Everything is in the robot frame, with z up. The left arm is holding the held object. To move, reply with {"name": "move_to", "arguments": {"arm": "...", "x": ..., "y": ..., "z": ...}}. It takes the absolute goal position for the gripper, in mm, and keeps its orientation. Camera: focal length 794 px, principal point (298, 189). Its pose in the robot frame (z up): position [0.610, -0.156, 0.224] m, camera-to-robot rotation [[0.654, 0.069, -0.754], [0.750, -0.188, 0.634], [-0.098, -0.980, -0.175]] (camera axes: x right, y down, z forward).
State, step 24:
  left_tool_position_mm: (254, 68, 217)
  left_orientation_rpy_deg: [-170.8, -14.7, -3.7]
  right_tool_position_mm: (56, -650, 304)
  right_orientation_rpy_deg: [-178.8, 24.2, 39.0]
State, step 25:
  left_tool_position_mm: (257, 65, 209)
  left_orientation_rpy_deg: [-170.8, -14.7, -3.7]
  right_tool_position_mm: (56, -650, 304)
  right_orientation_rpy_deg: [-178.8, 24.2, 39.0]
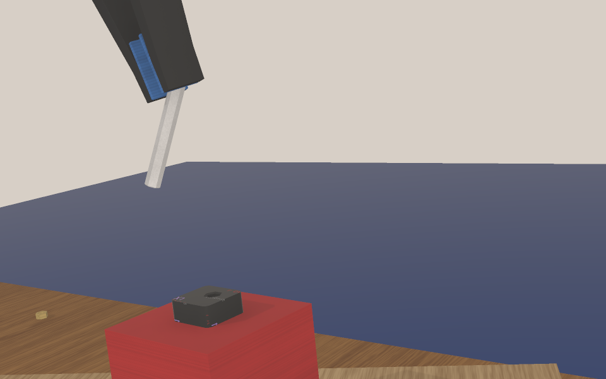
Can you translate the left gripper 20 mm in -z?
{"name": "move_to", "arguments": {"arm": "left", "x": 257, "y": 65, "z": 189}}
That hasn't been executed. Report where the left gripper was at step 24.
(254, 68, 217)
